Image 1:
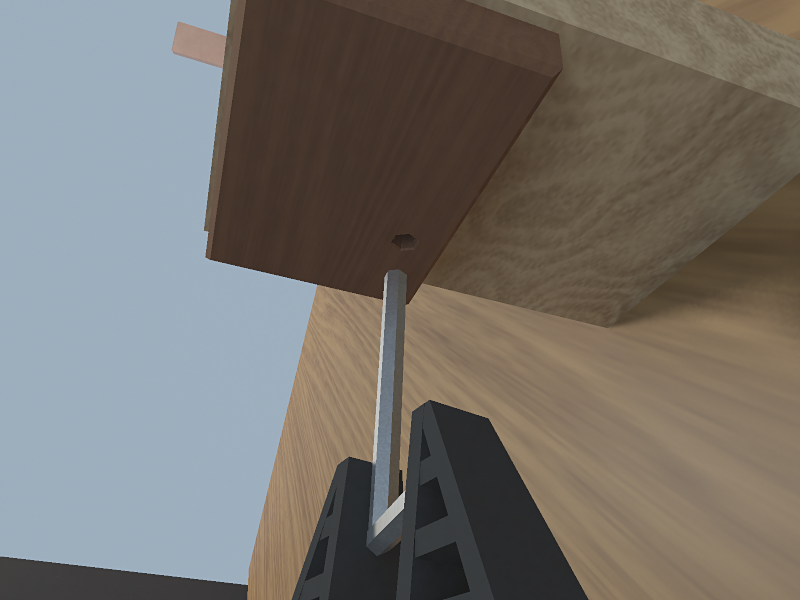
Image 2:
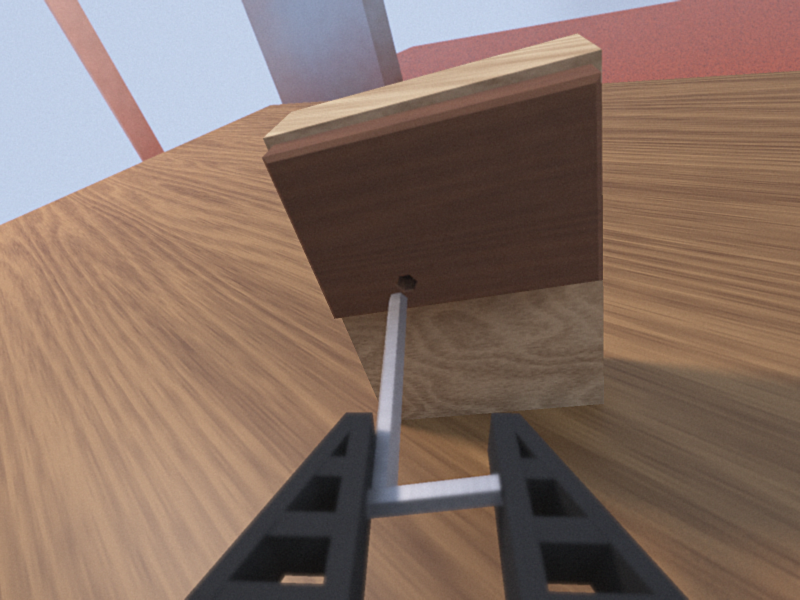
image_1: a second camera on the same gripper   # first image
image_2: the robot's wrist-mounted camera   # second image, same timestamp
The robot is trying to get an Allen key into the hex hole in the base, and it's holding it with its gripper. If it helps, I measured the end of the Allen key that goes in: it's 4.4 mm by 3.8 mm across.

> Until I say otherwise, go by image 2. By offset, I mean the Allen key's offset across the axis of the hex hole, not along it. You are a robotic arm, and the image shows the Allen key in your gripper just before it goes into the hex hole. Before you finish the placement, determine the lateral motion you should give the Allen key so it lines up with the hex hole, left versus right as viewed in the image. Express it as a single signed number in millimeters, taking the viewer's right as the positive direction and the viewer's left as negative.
+1 mm
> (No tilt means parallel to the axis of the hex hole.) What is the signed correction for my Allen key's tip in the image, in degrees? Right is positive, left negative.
3°
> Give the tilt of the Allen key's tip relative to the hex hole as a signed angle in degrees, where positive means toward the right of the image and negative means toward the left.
-3°
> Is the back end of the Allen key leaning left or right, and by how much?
Right, 3°
